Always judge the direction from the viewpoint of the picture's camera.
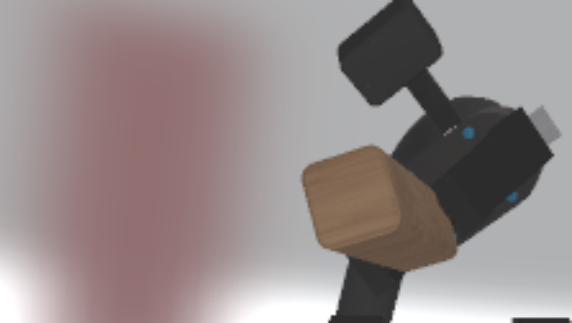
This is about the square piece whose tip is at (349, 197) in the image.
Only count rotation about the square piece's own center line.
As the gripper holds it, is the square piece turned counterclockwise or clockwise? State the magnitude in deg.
Clockwise, 17.5 degrees

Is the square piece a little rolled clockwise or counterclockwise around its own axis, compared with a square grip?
Clockwise

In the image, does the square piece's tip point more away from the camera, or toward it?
Toward
